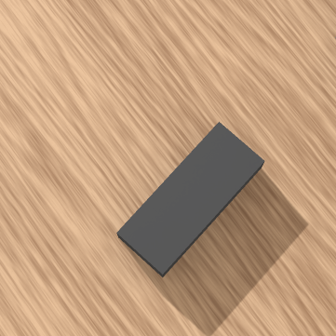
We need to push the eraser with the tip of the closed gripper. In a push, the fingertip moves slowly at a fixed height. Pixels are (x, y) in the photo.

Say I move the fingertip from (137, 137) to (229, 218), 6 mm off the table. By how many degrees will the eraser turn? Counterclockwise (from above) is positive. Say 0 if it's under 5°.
-52
